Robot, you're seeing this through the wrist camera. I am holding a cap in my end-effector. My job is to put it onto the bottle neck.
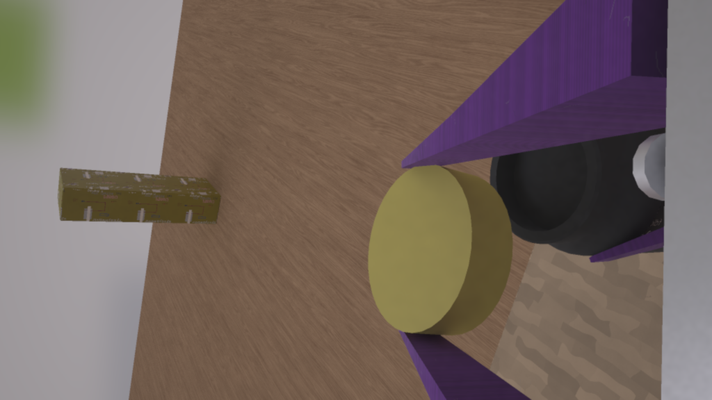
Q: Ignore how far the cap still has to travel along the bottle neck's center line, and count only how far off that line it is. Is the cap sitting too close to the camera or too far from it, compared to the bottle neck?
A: Too far
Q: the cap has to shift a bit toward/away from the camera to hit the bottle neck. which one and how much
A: toward, 4.1 mm
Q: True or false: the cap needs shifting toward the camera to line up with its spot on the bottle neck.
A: True
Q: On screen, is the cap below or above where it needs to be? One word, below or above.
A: below
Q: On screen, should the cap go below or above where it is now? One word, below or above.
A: above
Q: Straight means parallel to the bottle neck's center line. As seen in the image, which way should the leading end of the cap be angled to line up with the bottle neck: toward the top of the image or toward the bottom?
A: top
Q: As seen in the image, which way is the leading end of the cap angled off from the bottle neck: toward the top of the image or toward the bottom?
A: bottom
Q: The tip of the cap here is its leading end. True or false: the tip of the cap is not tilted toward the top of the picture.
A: True
